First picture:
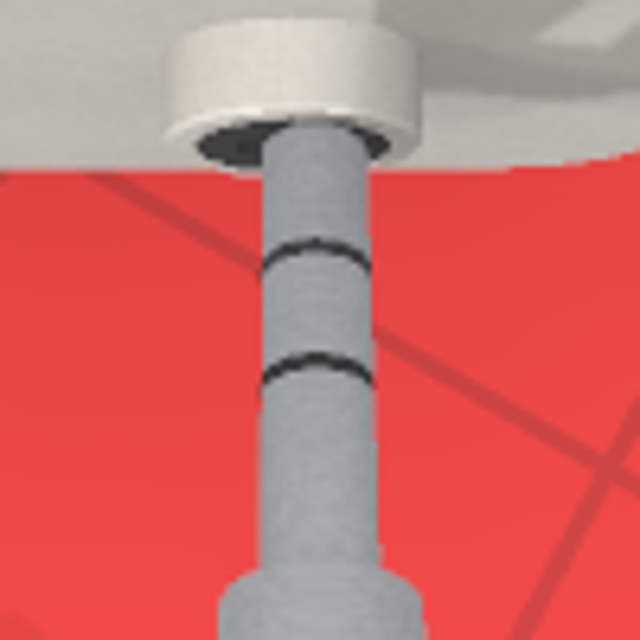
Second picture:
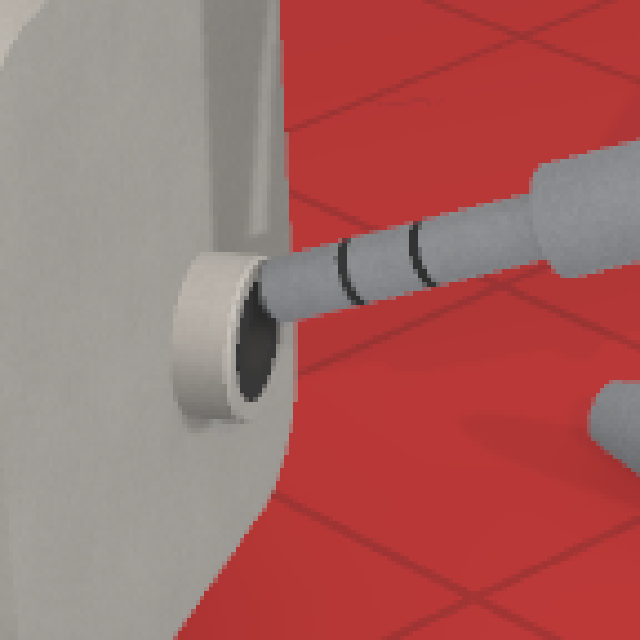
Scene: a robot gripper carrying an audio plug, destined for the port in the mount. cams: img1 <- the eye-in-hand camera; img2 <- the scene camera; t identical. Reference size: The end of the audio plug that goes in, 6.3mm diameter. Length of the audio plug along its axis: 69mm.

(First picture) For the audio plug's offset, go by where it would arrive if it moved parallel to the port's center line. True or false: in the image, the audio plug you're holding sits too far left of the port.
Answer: False
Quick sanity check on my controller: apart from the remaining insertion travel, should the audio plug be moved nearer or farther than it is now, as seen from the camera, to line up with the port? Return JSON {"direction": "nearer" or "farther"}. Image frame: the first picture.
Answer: {"direction": "farther"}
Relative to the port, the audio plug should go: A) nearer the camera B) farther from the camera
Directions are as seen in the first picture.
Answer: B
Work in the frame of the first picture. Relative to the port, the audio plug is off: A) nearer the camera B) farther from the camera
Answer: A
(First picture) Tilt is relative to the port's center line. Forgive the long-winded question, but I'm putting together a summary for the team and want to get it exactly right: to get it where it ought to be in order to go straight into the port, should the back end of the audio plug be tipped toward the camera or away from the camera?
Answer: Away
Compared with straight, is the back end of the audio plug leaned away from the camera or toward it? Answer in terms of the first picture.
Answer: Toward the camera
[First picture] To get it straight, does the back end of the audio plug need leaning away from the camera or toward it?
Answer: Away from the camera
